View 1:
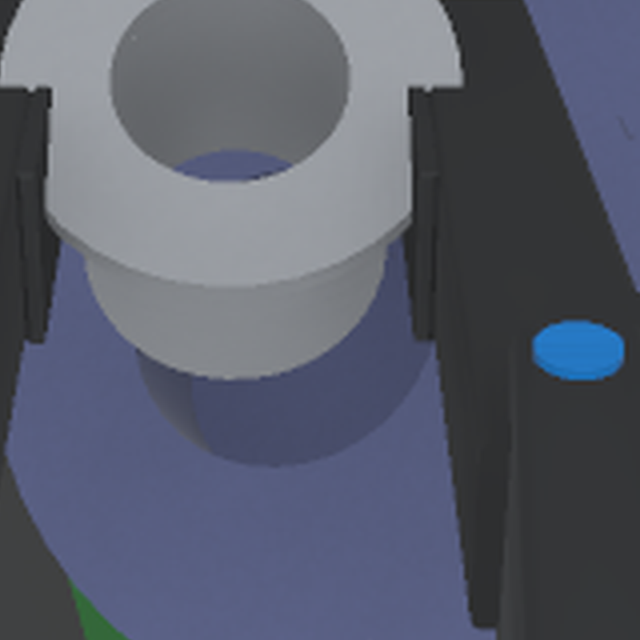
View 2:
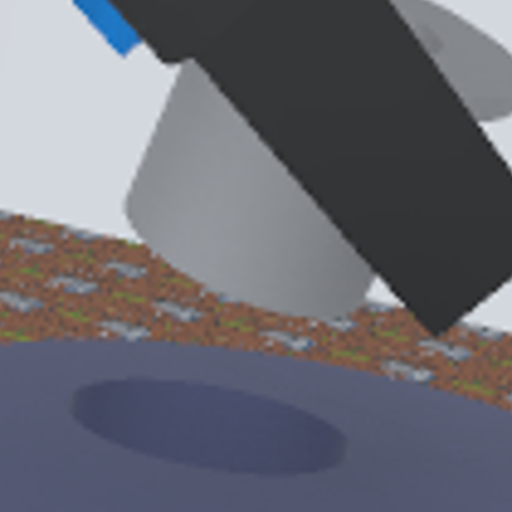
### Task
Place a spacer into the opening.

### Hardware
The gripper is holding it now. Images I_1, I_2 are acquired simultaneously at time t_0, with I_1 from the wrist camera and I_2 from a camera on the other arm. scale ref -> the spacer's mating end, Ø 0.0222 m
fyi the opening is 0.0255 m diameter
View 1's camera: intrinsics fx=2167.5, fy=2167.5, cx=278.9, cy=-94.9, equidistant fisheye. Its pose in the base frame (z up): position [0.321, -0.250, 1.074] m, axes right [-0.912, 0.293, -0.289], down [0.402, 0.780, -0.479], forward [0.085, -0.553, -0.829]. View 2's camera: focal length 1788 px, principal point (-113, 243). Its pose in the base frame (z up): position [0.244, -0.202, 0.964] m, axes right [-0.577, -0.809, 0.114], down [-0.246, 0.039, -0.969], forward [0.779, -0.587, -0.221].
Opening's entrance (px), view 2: (207, 423)
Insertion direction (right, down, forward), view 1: [0.29, 0.48, 0.83]
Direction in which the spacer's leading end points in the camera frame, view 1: [0.00, 0.59, 0.81]
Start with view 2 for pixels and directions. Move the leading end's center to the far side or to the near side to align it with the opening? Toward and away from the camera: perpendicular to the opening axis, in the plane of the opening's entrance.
Far side
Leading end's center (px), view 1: (235, 241)
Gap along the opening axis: 1.67 cm
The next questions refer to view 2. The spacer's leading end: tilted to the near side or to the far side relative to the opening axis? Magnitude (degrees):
Far side, 11.5°
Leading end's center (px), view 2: (243, 247)
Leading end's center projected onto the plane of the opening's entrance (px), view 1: (299, 312)
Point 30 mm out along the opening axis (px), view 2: (260, 94)
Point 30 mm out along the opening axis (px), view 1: (157, 176)
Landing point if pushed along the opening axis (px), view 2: (214, 428)
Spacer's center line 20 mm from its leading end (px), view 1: (230, 100)
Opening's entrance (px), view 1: (283, 314)
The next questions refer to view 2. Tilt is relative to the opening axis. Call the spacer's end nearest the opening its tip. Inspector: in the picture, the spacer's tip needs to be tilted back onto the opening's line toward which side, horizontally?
Right
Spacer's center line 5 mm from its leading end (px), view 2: (266, 198)
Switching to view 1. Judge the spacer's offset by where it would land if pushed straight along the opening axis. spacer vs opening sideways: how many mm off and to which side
1.3 mm, right
